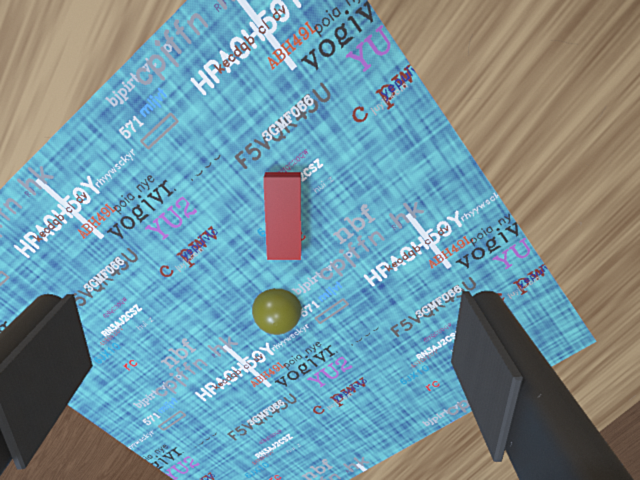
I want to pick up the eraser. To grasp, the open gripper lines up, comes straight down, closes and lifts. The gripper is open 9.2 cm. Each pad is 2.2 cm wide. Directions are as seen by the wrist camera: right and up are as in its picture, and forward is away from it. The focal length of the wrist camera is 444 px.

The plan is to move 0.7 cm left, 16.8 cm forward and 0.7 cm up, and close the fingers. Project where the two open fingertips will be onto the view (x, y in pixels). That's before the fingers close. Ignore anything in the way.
(215, 264) and (362, 263)

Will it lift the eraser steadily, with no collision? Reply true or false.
true

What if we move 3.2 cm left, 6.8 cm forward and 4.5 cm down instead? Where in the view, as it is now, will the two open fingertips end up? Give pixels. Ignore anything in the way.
(93, 409) and (323, 406)
